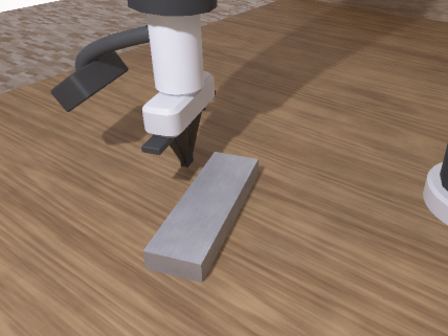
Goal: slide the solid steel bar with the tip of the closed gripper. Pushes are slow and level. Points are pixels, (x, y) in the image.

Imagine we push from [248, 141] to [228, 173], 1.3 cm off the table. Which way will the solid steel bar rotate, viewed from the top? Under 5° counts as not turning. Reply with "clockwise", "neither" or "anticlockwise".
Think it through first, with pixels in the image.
In the image, it goes mostly down.
The center of mass is at [209, 206].
The push's line passes through the center of mass.
Pushing down, through the center of mass, slides it with almost no turn.
Answer: neither
